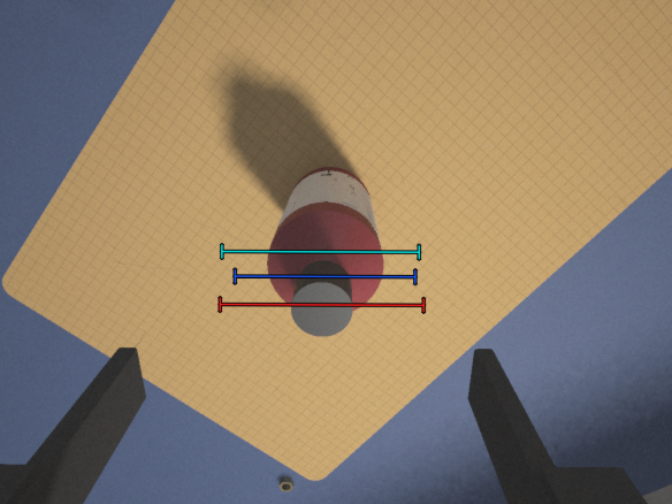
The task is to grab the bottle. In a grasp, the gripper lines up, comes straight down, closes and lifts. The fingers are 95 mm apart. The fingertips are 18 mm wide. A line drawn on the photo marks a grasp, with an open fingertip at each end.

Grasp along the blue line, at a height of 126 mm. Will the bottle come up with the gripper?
Yes.
